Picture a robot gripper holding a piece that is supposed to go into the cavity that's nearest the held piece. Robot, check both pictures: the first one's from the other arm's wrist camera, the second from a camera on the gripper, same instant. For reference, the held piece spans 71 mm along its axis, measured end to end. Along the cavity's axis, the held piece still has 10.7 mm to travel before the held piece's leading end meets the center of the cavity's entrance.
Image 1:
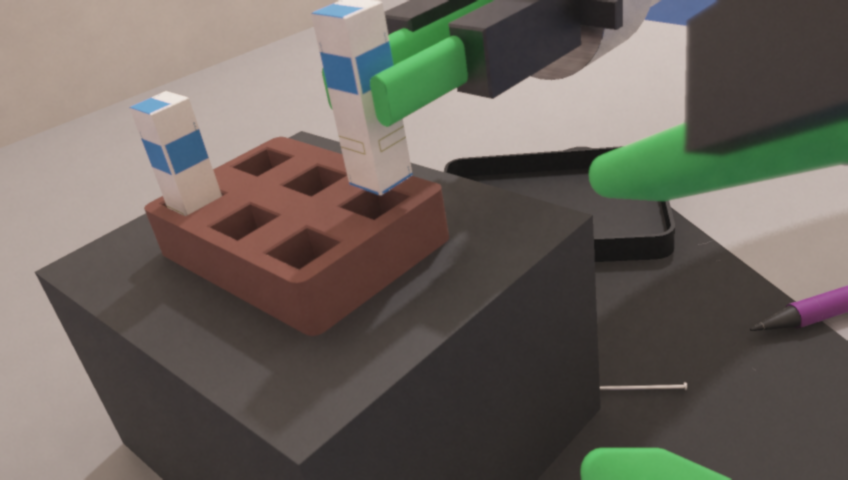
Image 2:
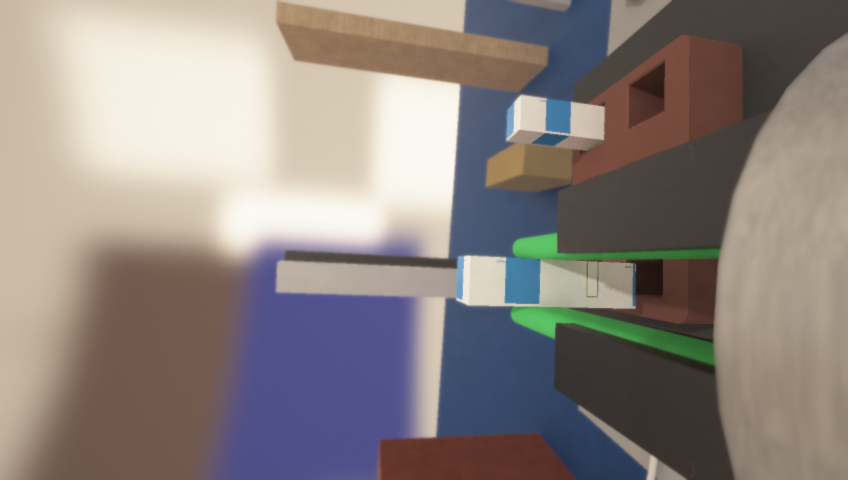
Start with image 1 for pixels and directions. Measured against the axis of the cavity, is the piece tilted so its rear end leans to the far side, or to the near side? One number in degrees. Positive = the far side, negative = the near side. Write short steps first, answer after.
Tip at [381, 180]
50 mm back along its center line: [357, 63]
If it were straight, that would be at [356, 62]
The difference has a component of 0.3 px to the near side
At about 0.88 px/mm, that's 0.3 / 0.88 = 0.3 mm
Its rear end leans asin(0.3 / 50) = 0° that way
Answer: 0

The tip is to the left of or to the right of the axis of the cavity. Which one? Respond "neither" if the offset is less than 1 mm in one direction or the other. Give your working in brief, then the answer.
Tip at [381, 180], cavity at [374, 200]
Gap along the axis ≈ 10.7 mm
Pushed straight in, it lands at [385, 203]
Its miss has a component of 10.1 px right
Scale that way ≈ 2.41 px/mm
Offset = 10.1 / 2.41 = 4.2 mm
Answer: right

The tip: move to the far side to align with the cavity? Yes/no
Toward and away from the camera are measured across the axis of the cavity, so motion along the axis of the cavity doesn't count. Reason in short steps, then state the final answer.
Image 1: tip at [381, 180], cavity at [374, 200]
Image 2: tip at [620, 284], cavity at [641, 271]
Let g be the gap along the axis, d the offset away from image 1's camera, and s the offset to the right in image 1
s ≈ 4.2 mm
In image 1 it looks 7.3 mm out along the axis: 0.88 g + 0.48 d = 7.3
In image 2 it looks 7.8 mm out along the axis: 0.76 g - 0.4 d - 0.51 s = 7.8
Solving: g = 10.7 mm, d = -4.5 mm
Answer: yes
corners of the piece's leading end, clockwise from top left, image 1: [349, 185], [381, 165], [412, 175], [380, 196]
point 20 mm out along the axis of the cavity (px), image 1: [365, 157]
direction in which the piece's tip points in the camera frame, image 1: [0.15, 0.83, 0.54]
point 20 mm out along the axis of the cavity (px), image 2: [601, 269]
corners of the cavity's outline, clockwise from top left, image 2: [625, 248], [661, 246], [661, 298], [624, 294]
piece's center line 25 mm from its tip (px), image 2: [568, 282]
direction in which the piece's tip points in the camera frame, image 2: [0.98, 0.05, 0.18]
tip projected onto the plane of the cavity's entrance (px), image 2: [642, 285]
